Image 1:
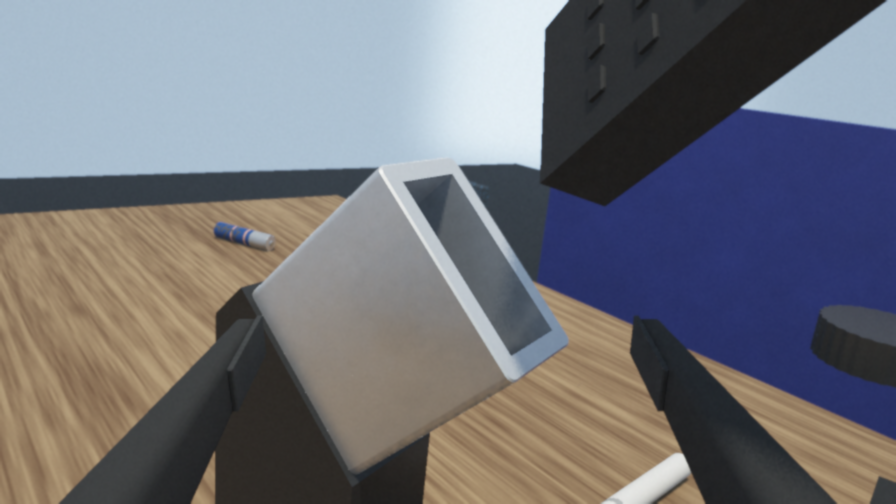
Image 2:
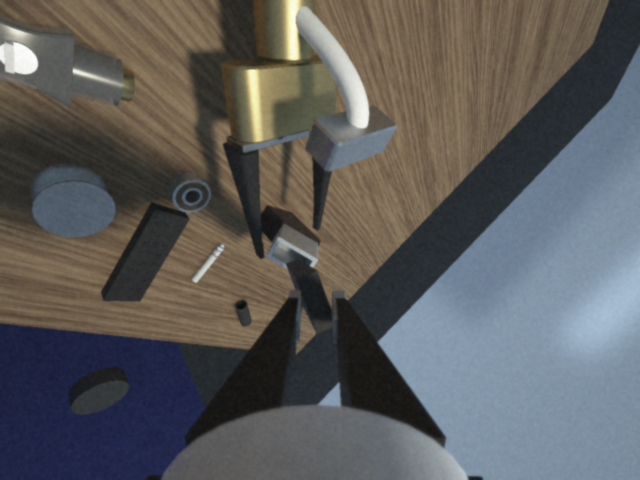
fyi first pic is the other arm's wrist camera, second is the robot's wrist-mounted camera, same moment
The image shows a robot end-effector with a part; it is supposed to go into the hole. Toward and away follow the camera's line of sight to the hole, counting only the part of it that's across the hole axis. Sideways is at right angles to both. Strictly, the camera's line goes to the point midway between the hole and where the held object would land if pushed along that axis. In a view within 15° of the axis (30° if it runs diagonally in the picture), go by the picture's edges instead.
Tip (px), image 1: (572, 114)
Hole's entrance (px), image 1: (479, 258)
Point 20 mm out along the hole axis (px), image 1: (550, 204)
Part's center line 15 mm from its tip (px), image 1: (623, 65)
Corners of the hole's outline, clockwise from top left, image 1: (402, 181), (452, 173), (552, 330), (511, 356)
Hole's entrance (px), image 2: (292, 258)
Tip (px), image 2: (298, 278)
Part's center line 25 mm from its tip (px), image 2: (301, 281)
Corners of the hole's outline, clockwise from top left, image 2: (279, 242), (312, 261), (304, 274), (271, 255)
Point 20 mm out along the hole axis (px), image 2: (290, 266)
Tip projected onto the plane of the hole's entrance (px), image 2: (300, 264)
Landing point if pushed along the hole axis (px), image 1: (455, 212)
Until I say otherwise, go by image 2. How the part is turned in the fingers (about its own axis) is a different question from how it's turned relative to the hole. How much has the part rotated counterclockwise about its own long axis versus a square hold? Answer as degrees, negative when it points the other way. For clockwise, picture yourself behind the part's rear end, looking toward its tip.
21
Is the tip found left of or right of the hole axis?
Right
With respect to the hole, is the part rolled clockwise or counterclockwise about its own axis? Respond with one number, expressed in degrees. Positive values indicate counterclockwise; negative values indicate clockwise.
-39
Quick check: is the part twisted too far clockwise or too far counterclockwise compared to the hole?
clockwise
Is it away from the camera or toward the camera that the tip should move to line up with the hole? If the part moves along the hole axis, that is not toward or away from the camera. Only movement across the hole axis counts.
Toward
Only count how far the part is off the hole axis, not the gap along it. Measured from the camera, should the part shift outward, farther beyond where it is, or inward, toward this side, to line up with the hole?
Inward
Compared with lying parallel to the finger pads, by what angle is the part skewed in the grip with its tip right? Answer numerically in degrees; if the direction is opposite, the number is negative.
-9
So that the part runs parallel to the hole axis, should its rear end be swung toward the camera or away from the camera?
Away
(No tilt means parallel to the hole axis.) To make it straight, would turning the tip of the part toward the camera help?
Yes
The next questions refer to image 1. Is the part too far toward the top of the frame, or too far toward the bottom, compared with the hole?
Too far toward the top
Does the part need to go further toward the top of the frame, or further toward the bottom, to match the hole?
Further toward the bottom
